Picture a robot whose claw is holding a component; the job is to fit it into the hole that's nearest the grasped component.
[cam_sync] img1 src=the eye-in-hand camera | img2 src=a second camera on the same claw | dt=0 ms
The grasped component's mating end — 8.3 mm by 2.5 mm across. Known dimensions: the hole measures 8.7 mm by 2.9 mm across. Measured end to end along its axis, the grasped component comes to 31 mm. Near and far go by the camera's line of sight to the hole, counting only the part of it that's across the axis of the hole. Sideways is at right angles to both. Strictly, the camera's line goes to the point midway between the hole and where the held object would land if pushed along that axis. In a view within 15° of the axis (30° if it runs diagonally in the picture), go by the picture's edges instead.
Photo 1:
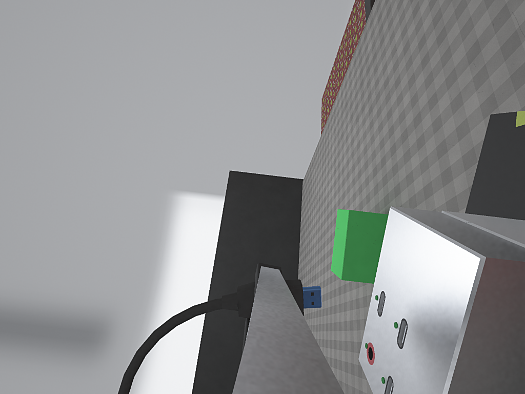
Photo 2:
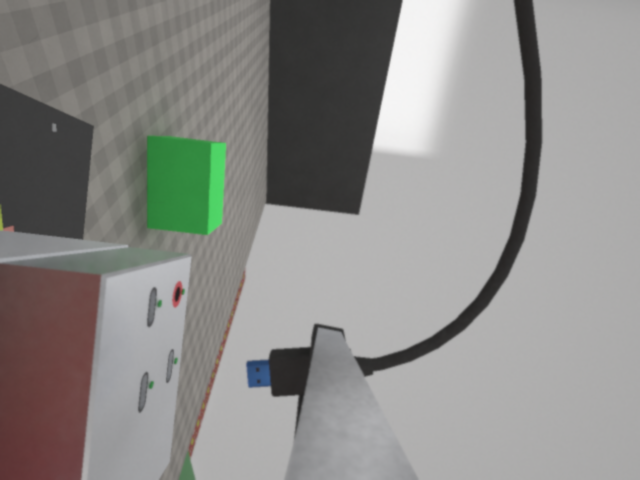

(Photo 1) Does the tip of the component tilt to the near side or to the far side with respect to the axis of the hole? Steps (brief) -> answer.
If it were straight, the component would be seen about 77° from end-on
It's seen about 81° from end-on
Its tail end leans 81 - 77 = 4° to the far side, so its tip points to the near side
Final answer: Near side

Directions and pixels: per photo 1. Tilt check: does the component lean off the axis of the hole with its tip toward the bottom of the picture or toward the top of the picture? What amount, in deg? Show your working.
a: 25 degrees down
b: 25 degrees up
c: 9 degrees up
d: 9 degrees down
Tip at x=320, y=296
30 mm back along its center line: x=241, y=301
If it were straight, that would be at x=241, y=287
The difference has a component of 13.5 px toward the bottom of the picture
At about 2.8 px/mm, that's 13.5 / 2.8 = 4.8 mm
Its tail end leans asin(4.8 / 30) = 9° that way, so its tip points toward the top of the picture
Final answer: c

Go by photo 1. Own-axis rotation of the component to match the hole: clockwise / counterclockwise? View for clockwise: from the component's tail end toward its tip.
Clockwise

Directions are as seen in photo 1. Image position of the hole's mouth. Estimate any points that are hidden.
x=381, y=303

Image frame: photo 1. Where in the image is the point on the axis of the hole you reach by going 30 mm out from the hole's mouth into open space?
x=302, y=294

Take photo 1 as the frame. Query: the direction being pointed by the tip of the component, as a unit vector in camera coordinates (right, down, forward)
[1.00, -0.06, -0.01]

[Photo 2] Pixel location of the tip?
x=247, y=374

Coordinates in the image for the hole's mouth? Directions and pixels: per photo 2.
x=169, y=366

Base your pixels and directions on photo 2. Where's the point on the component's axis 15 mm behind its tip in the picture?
x=298, y=371

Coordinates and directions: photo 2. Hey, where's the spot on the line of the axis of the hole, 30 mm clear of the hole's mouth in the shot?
x=271, y=377

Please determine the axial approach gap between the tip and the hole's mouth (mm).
23.0 mm

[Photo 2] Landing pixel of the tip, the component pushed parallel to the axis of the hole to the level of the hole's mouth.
x=170, y=365

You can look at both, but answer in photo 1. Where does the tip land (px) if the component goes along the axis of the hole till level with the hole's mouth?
x=381, y=303
